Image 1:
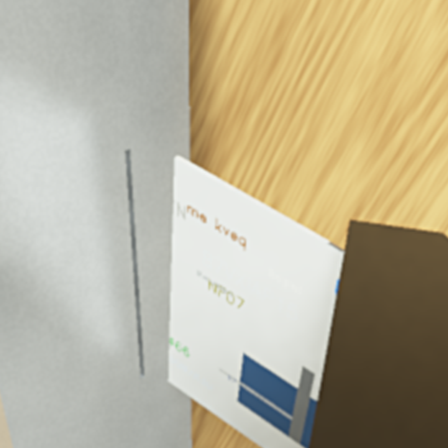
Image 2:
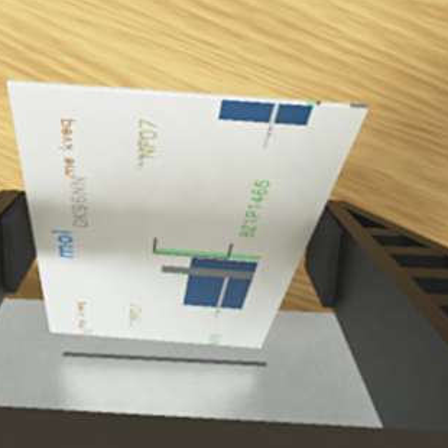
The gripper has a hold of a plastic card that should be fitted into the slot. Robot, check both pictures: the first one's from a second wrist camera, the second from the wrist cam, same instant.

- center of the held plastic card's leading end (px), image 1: [172, 282]
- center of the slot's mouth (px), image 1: [136, 277]
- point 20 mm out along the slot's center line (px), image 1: [210, 317]
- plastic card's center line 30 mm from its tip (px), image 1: [286, 356]
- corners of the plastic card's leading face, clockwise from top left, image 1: [173, 164], [177, 162], [171, 374], [168, 376]
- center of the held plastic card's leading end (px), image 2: [155, 338]
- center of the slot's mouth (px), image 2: [164, 359]
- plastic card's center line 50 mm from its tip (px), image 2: [169, 228]
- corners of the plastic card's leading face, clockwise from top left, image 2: [56, 329], [254, 344], [254, 347], [55, 332]
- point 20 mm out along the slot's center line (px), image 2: [164, 322]
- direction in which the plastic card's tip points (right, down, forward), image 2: [-0.03, 0.64, 0.77]
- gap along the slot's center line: 0.9 cm
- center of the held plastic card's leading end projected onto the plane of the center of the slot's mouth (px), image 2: [155, 353]
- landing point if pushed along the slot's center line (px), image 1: [140, 265]
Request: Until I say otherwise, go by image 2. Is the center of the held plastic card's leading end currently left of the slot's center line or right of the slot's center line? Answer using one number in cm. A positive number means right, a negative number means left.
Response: -0.2
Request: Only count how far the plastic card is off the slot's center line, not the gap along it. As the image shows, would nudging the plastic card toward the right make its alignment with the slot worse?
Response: No
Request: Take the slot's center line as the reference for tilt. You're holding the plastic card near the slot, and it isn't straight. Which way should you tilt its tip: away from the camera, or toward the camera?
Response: toward
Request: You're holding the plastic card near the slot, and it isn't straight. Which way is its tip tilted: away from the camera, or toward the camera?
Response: away
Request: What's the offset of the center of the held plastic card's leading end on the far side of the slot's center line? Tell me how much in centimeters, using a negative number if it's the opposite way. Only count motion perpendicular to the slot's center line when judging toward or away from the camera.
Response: 0.1
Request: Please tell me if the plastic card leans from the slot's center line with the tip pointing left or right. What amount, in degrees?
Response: left, 4°
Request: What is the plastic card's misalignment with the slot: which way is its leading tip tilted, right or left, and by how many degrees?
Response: Left, 4 degrees
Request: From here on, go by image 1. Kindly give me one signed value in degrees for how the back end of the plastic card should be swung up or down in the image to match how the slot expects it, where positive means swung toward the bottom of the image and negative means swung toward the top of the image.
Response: -4°
